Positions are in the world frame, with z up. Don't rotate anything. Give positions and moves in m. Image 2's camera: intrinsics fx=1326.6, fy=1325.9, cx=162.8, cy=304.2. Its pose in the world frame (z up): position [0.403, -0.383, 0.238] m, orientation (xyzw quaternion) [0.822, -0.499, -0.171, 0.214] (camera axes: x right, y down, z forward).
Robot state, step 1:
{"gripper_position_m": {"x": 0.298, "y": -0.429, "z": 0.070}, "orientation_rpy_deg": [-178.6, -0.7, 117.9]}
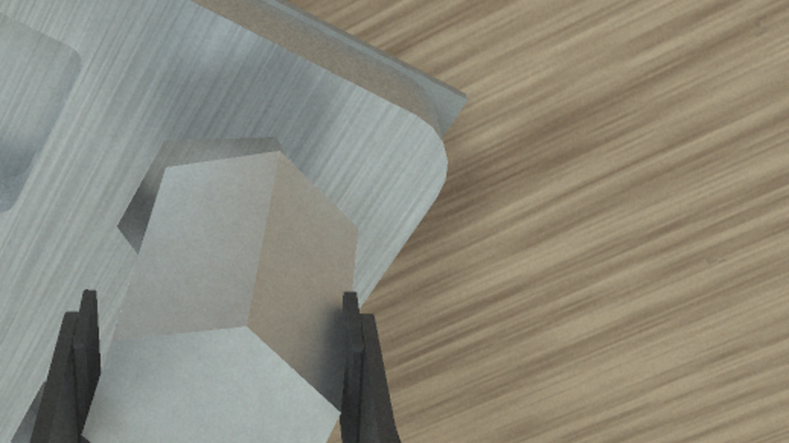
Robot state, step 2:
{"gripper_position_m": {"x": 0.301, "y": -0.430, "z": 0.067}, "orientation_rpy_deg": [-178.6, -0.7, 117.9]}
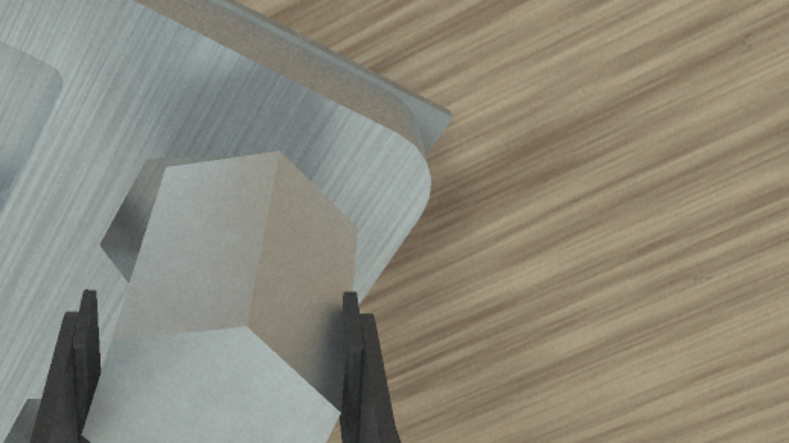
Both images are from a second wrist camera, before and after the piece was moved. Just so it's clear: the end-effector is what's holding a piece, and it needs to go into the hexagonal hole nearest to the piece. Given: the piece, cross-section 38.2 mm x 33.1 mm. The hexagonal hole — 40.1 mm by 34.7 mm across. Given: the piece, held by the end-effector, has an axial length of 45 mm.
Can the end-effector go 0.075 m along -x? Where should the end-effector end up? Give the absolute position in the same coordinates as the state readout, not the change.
{"x": 0.226, "y": -0.430, "z": 0.067}
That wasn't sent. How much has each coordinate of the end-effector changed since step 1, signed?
{"x": 0.003, "y": -0.001, "z": -0.003}
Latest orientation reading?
[-178.6, -0.7, 117.9]
